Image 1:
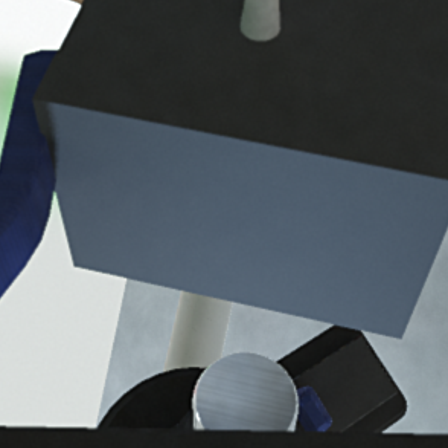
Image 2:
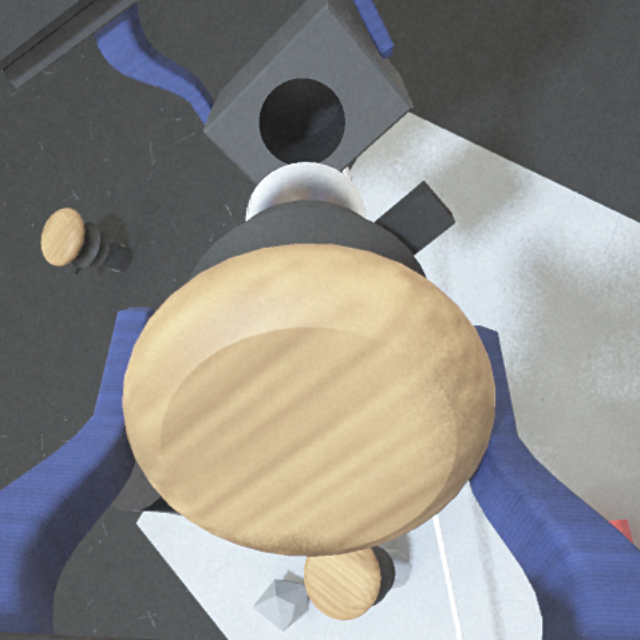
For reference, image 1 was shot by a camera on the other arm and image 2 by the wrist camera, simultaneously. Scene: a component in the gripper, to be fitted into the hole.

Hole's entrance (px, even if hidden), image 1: [248, 203]
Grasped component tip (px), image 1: [245, 399]
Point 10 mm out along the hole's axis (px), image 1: [245, 242]
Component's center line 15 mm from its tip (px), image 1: [243, 427]
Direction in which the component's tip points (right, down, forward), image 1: [0.02, -0.63, -0.77]
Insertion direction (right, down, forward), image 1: [0.02, -0.63, -0.78]
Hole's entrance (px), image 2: [302, 123]
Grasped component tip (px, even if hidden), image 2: [305, 219]
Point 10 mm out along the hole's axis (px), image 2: [302, 136]
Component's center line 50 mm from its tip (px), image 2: [307, 385]
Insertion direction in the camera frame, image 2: [0.02, -0.60, 0.80]
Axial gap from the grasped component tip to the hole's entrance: 65.4 mm
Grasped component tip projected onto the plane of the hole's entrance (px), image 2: [305, 111]
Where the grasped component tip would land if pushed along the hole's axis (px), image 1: [263, 216]

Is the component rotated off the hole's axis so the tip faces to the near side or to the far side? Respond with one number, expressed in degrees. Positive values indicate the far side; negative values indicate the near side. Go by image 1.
0

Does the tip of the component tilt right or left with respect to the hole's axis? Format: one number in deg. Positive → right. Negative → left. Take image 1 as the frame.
0

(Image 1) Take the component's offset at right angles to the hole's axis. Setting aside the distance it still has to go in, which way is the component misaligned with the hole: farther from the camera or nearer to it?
Nearer
